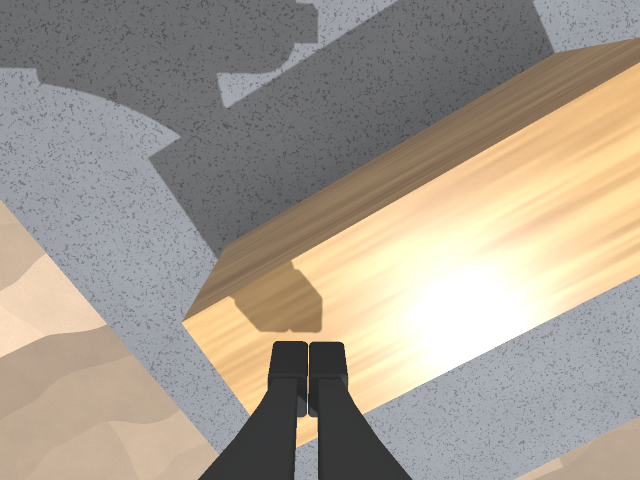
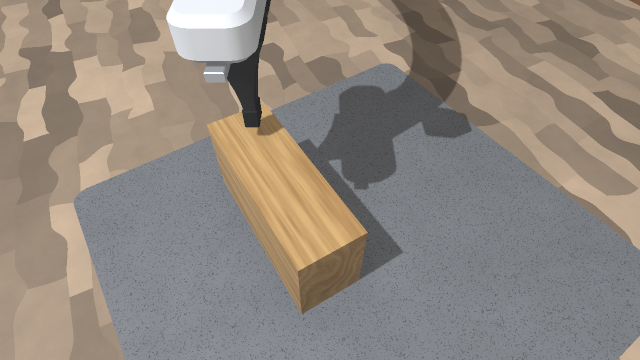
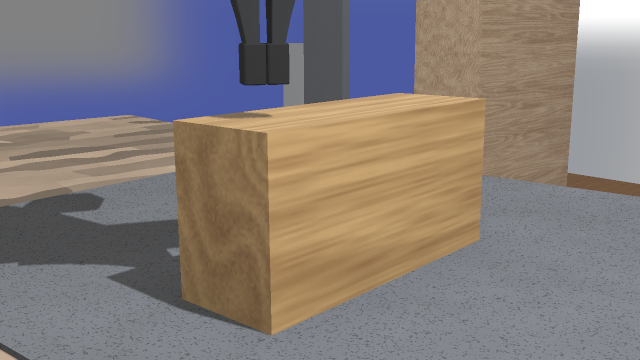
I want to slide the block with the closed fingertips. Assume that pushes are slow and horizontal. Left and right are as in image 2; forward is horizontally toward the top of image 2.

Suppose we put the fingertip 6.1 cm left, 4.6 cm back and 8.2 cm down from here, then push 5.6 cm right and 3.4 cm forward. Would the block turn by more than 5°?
Yes.
